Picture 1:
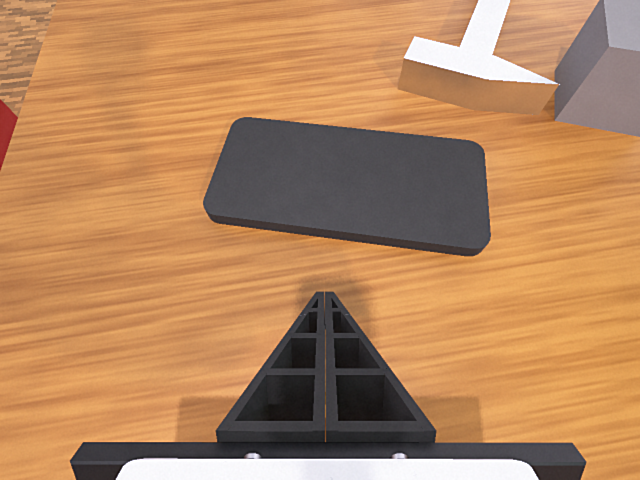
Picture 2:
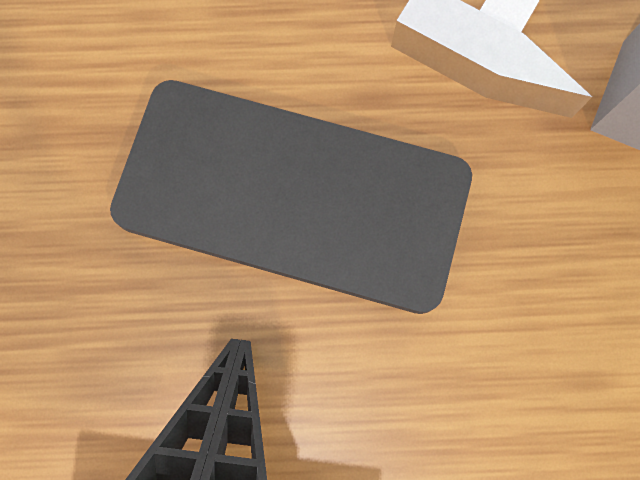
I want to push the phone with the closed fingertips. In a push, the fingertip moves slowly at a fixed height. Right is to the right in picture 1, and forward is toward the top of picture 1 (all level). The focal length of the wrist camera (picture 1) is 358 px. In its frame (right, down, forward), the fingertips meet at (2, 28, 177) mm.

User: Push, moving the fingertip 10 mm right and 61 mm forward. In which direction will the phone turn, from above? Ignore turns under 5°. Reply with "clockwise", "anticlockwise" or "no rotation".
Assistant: no rotation
